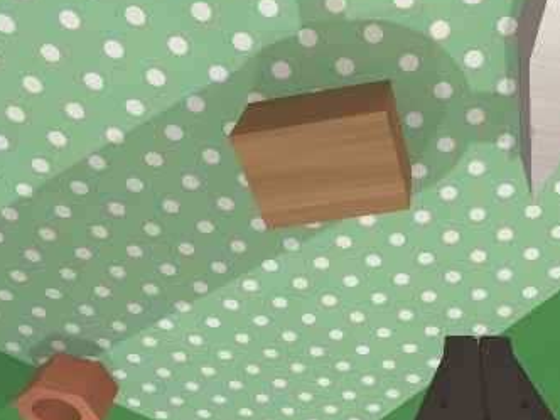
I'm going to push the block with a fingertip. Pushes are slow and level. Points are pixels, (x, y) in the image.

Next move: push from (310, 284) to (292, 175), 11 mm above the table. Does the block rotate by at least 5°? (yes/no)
yes
